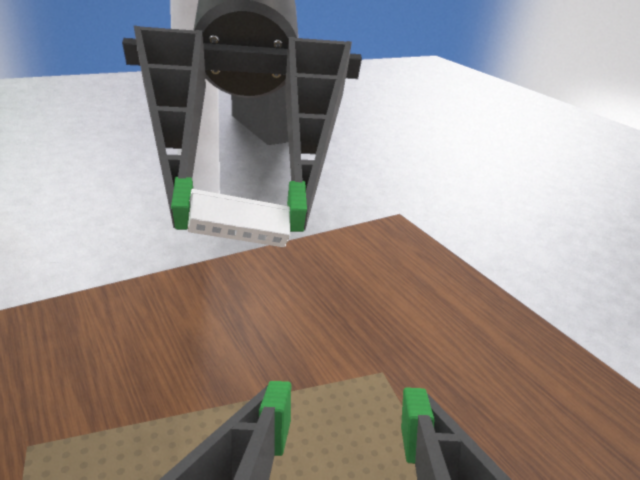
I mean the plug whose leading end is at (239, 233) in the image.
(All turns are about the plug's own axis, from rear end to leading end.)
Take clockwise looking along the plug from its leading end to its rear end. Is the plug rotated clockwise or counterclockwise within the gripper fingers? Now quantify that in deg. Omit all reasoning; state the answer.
13 degrees clockwise
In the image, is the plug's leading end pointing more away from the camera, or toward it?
toward
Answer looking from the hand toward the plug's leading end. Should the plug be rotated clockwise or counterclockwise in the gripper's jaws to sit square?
clockwise
